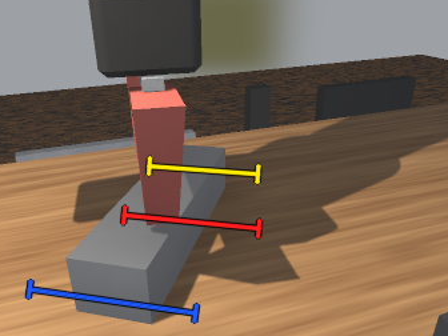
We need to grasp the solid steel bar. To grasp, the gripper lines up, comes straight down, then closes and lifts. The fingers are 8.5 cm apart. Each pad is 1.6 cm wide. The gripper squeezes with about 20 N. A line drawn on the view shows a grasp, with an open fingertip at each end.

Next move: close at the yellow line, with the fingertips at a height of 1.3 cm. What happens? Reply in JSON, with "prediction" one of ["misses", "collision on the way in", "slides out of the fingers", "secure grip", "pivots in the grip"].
{"prediction": "pivots in the grip"}
